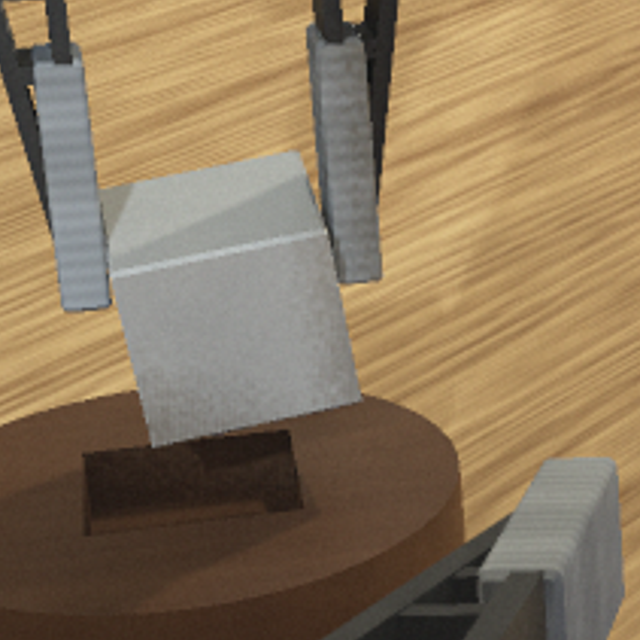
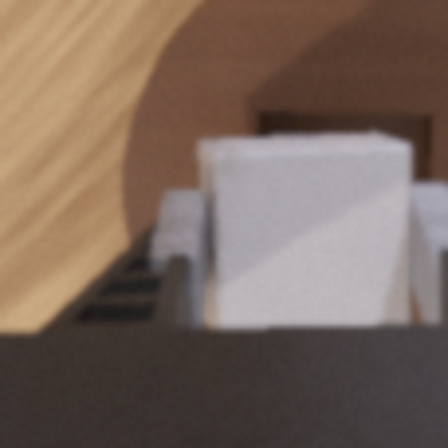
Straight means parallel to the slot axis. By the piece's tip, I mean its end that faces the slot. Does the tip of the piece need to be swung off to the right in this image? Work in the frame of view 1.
No.

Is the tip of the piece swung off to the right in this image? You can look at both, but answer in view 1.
Yes.

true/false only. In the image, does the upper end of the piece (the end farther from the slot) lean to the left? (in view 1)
true

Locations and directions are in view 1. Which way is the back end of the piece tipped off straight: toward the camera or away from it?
The back end is tipped toward the camera.

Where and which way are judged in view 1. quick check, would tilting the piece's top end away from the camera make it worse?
no

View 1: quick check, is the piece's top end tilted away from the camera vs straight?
no

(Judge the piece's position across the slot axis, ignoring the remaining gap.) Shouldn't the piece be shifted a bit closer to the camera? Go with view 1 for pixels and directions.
Yes

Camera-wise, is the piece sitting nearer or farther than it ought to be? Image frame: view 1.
farther

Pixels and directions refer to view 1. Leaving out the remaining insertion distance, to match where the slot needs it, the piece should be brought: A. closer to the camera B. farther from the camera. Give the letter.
A

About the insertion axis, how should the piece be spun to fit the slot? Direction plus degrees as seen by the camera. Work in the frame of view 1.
CW 3°

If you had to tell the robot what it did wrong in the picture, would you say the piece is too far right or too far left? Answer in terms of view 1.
I'd say it's too far right.

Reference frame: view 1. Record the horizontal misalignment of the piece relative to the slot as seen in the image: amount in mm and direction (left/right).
7.2 mm right

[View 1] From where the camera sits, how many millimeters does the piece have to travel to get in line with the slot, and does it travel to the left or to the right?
7.2 mm, to the left
